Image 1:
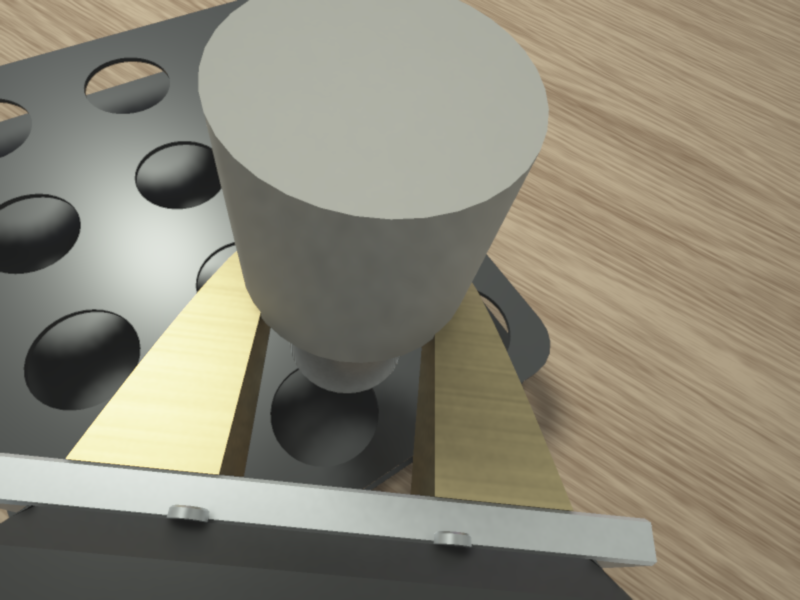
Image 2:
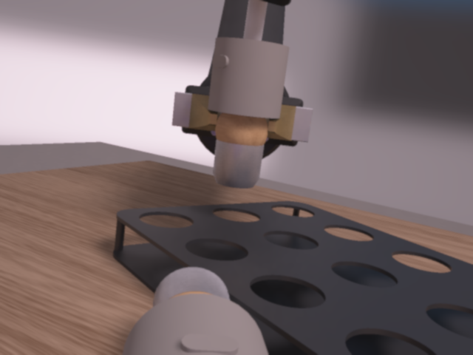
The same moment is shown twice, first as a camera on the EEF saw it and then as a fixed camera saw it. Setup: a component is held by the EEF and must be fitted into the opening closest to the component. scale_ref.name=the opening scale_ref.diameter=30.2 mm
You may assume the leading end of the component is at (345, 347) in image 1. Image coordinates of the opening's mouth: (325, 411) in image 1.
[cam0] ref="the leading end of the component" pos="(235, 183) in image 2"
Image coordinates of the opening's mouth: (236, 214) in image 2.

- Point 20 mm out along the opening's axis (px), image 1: (325, 389)
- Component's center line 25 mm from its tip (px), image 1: (351, 300)
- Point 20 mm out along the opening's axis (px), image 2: (240, 183)
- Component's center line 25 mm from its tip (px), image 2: (240, 141)
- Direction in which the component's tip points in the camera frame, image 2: [-0.12, 0.97, 0.20]
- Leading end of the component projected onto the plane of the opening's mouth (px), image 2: (230, 218)
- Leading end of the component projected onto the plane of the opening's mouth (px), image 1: (343, 375)
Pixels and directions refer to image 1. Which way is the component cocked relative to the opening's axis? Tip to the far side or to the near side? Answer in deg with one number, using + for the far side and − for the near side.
-1
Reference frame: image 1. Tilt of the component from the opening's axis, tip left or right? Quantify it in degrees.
1° left
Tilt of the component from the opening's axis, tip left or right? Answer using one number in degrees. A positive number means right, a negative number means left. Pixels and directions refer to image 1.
-1
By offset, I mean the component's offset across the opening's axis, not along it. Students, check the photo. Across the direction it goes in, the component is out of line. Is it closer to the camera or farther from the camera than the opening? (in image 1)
Farther
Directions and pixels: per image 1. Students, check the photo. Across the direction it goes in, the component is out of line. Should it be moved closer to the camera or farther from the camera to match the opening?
Closer
